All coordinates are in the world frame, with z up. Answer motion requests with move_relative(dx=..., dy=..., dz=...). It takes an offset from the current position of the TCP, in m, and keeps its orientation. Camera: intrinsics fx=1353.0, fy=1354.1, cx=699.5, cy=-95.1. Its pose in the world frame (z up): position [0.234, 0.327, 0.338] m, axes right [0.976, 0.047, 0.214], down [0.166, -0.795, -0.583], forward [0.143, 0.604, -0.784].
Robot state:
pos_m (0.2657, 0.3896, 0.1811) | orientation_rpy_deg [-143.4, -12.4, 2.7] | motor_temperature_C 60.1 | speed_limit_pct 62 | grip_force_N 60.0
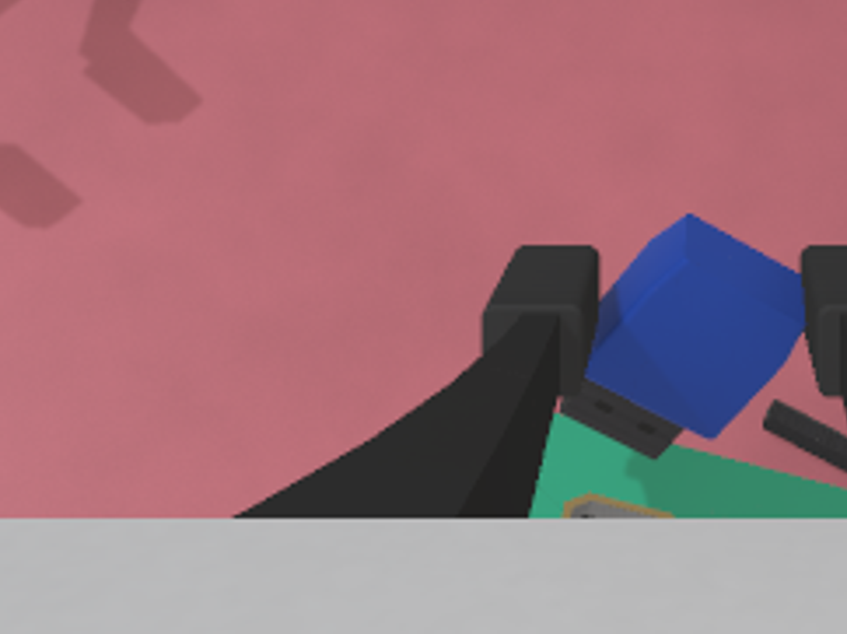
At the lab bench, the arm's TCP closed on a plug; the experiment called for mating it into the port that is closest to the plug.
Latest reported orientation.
[-143.4, -12.4, 2.7]
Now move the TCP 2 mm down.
move_relative(dx=0.0000, dy=0.0000, dz=-0.0020)
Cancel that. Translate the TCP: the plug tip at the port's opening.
move_relative(dx=0.0044, dy=-0.0099, dz=-0.0068)
